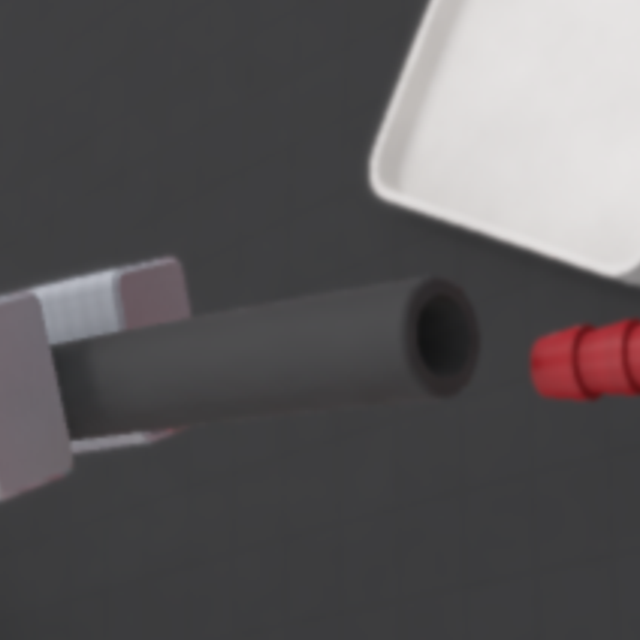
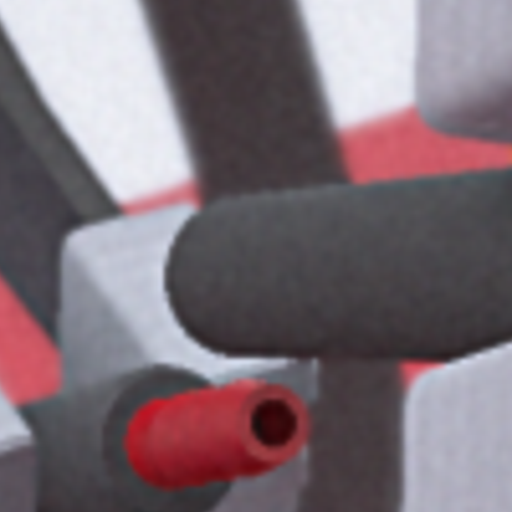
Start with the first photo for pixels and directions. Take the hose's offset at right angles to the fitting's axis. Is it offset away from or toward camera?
Toward

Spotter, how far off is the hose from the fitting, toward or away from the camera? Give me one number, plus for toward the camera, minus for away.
+8 mm

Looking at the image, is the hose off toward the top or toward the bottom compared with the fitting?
It's off toward the top of the image.

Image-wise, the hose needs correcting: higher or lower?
Lower

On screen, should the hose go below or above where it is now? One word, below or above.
below

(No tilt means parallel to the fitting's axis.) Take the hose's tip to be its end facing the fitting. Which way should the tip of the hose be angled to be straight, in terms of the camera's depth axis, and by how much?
Away from the camera, 6°

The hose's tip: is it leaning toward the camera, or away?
toward
